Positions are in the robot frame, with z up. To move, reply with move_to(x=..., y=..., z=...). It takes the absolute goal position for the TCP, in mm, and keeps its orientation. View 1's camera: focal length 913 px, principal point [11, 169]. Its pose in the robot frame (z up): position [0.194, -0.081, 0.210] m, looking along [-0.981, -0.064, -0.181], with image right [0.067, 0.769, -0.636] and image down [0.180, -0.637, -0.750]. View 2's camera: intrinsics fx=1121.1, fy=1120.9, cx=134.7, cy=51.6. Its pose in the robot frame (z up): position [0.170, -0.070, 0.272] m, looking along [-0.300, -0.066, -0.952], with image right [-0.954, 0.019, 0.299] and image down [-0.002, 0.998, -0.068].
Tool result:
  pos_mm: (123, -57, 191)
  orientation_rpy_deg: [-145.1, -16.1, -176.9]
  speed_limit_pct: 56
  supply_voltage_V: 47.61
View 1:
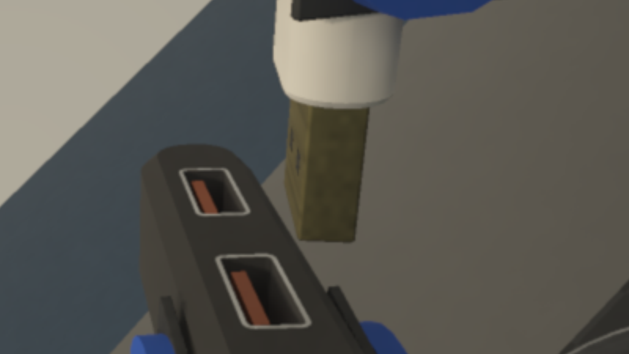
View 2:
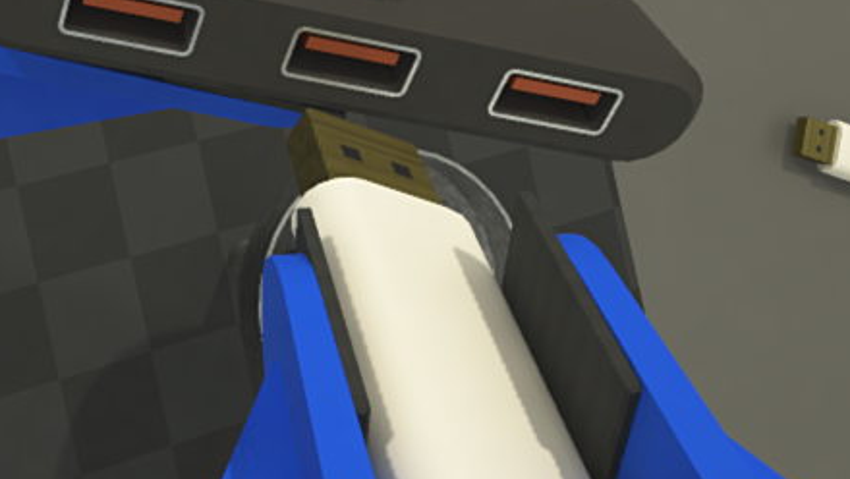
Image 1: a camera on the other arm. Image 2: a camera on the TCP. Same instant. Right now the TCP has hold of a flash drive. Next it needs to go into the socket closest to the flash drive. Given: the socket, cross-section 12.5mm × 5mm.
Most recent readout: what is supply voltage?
47.61 V
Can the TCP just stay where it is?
move_to(x=123, y=-57, z=191)
